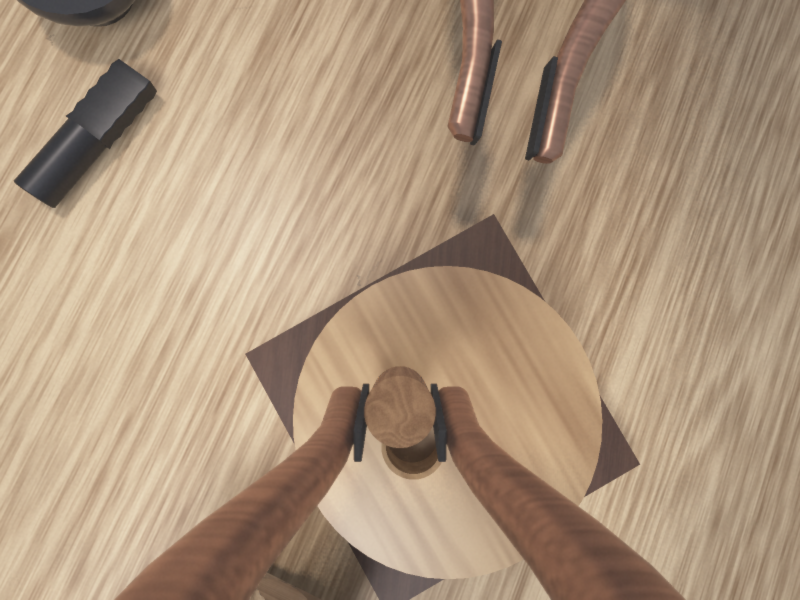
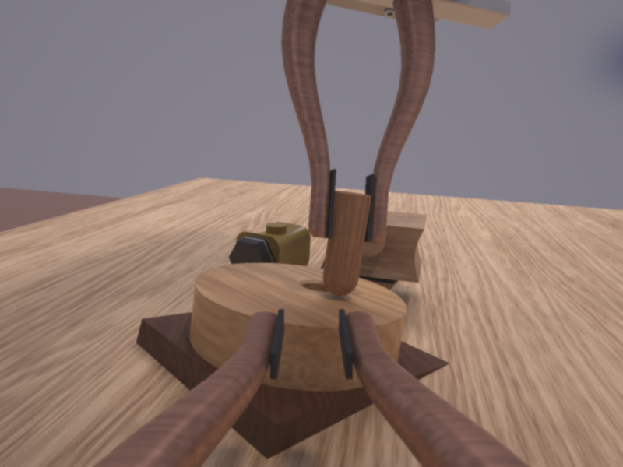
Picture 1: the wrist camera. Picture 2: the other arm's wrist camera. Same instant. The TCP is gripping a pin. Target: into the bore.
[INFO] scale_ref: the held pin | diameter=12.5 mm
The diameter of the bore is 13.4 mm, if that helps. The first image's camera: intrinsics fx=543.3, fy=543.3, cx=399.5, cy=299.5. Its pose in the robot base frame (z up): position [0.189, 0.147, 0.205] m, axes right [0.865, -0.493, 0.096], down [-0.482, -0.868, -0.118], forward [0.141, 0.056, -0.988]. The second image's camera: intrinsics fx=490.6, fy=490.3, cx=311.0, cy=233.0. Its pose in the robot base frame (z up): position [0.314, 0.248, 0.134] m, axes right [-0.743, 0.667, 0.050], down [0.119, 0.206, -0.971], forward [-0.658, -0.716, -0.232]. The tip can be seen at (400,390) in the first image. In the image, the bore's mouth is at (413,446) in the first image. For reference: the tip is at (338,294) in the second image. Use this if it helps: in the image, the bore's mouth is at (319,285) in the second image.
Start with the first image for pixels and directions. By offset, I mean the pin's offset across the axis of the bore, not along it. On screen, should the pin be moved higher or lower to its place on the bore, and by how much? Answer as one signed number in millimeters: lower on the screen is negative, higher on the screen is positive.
-13.4 mm
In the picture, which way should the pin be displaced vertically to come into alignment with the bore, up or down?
Down
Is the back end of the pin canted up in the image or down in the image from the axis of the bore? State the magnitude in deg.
0°
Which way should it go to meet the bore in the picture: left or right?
Right
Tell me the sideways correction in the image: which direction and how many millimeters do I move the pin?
Right, 3.2 mm
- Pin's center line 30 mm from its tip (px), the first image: (399,407)
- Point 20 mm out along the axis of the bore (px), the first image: (415,467)
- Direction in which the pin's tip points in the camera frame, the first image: [0.00, 0.06, 1.00]
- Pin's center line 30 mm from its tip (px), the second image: (350,209)
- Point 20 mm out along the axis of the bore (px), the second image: (327,233)
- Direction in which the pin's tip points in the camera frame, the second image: [-0.13, 0.98, 0.16]
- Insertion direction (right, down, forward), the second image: [-0.13, 0.98, 0.16]
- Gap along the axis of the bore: 1.0 mm
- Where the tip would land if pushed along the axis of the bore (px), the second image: (337,297)
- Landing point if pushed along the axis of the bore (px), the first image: (400,390)
